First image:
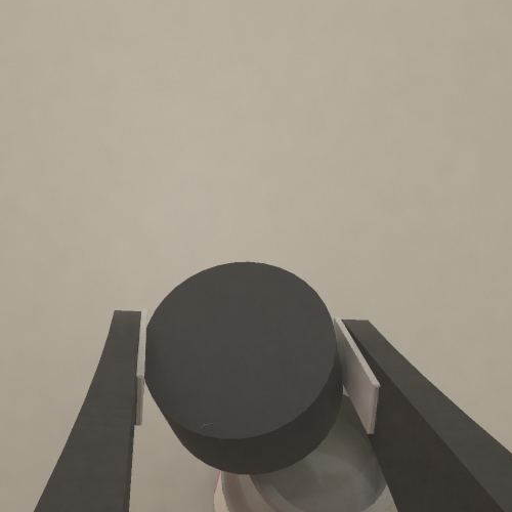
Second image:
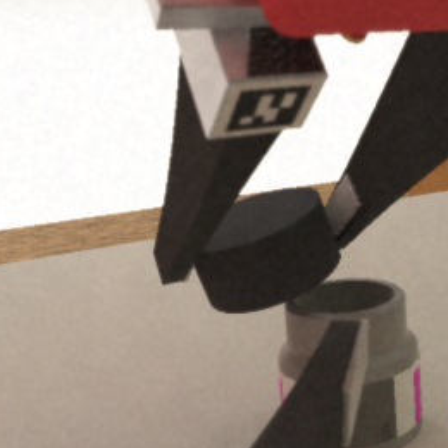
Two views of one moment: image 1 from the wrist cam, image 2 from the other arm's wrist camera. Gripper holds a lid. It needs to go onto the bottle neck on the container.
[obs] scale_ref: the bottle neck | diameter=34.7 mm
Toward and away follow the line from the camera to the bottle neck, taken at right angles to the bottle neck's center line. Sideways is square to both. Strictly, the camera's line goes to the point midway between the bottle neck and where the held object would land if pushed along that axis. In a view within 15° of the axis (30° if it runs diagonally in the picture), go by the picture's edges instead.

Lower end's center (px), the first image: (251, 385)
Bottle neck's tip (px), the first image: (324, 449)
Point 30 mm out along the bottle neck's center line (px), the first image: (356, 387)
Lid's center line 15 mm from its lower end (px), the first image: (239, 353)
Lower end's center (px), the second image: (276, 276)
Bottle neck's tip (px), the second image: (345, 296)
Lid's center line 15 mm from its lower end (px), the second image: (257, 230)
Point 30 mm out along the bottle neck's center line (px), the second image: (338, 193)
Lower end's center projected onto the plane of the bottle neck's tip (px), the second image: (277, 297)
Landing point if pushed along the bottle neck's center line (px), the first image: (247, 398)
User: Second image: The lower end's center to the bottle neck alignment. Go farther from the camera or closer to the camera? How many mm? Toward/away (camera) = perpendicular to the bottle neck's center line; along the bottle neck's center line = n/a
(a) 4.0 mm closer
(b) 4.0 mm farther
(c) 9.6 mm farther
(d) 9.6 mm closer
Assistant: a
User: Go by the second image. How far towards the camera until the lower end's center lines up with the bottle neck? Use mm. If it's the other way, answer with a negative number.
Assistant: 4.0
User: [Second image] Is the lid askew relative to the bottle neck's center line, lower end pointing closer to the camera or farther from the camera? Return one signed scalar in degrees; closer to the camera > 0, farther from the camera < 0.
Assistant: -7
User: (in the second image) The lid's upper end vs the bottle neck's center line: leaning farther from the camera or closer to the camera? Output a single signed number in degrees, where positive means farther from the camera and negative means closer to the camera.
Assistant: -7
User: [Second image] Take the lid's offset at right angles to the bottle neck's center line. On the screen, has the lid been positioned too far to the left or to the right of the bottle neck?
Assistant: It has been positioned too far to the left.
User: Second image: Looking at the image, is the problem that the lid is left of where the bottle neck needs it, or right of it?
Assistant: It's left of it.
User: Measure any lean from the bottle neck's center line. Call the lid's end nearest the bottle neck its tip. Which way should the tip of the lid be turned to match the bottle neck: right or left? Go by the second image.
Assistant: Left
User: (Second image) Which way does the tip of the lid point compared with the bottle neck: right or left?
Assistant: Right
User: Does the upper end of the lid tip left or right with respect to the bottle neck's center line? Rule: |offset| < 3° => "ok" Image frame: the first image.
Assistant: Left
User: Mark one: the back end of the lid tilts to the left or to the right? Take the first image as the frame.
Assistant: left
